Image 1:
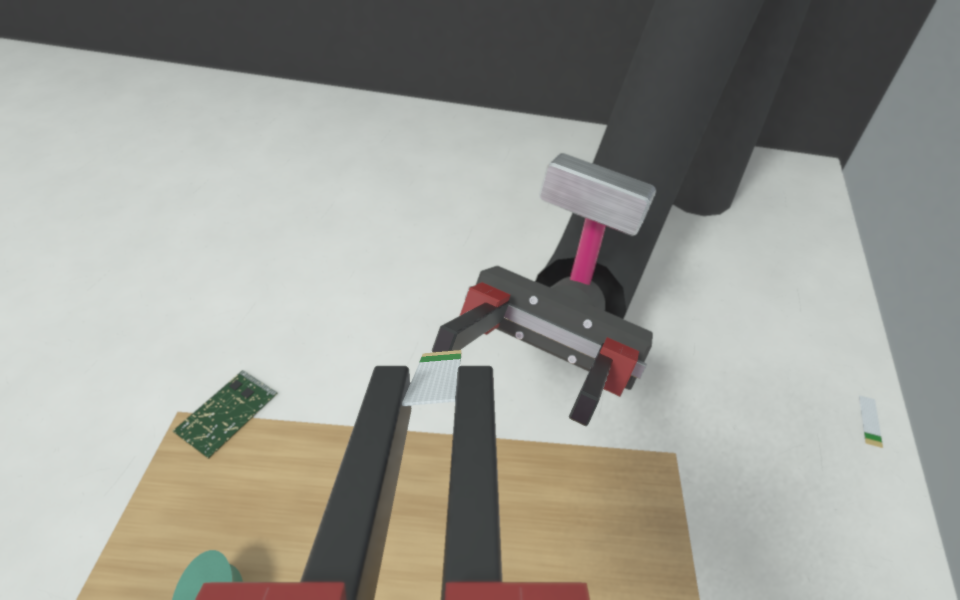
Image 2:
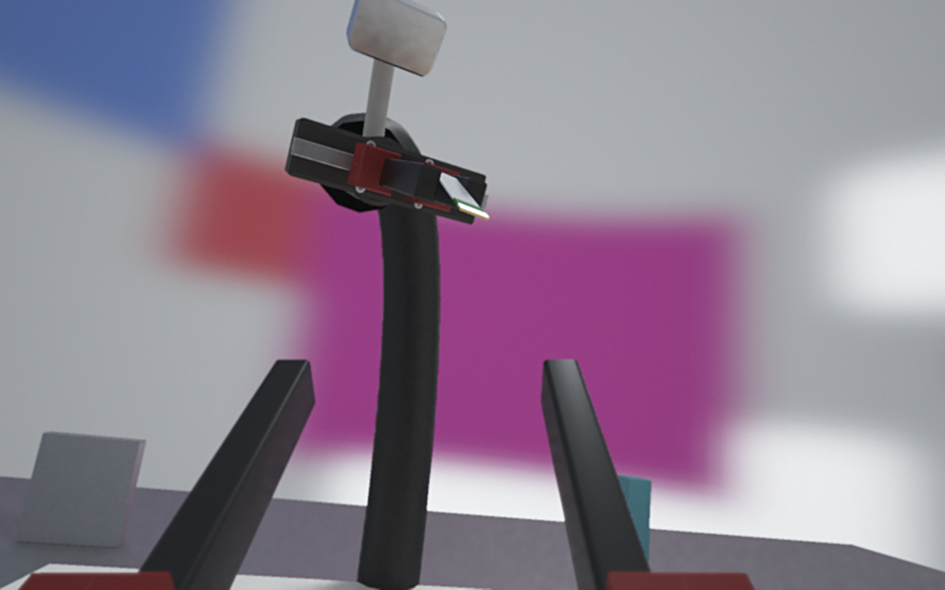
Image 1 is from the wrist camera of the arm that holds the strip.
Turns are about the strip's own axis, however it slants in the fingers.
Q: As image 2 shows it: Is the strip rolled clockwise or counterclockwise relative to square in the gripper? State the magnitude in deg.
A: clockwise, 5.0°
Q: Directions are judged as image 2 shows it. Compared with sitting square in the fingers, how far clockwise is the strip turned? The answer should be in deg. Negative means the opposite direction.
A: 5.0
